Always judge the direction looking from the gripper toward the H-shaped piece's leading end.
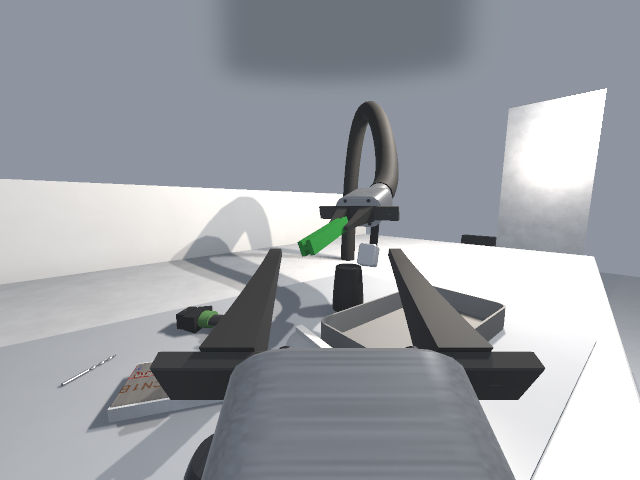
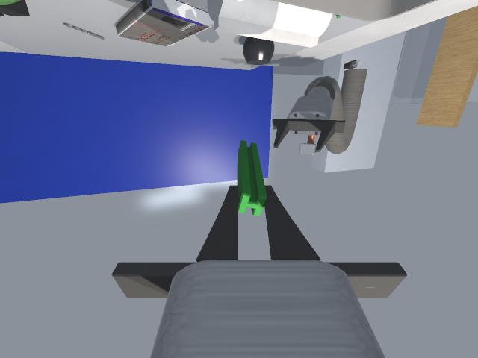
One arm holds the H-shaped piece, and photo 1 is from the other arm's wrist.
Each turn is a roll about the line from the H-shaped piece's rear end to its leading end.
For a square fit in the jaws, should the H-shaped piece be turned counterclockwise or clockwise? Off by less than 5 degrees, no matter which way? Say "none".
counterclockwise
